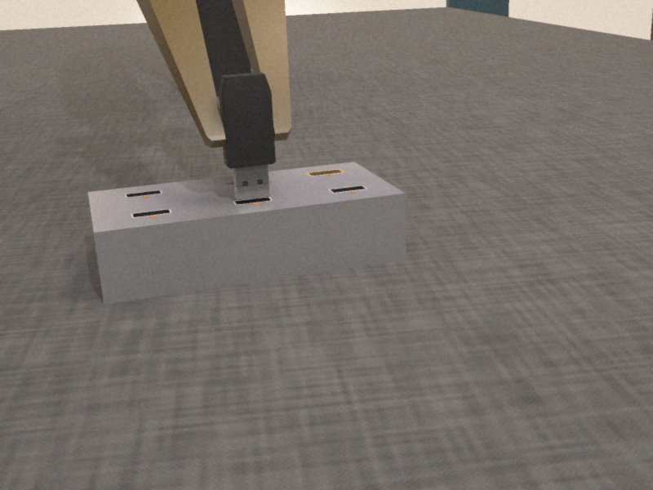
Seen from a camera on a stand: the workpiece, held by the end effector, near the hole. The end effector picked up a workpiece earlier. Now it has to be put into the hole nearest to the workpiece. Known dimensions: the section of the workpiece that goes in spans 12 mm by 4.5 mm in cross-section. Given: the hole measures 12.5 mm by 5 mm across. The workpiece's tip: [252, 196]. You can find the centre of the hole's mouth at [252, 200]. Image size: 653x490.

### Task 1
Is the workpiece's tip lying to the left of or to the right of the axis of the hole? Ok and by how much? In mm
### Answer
0.0 mm
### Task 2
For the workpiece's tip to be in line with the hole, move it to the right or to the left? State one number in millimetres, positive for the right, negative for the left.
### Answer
0.0
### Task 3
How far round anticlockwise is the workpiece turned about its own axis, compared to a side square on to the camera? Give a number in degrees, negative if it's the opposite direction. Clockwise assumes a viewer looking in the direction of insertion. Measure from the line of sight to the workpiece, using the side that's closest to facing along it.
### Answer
+11
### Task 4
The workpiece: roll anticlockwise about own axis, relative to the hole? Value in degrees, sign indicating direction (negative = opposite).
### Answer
0
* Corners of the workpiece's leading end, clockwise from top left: [234, 197], [267, 193], [270, 196], [237, 200]
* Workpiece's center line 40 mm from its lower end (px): [244, 83]
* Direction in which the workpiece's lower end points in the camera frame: [0.04, 0.95, 0.32]
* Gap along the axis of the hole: 1.5 mm
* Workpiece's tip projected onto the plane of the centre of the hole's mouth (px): [252, 200]
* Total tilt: 0 degrees
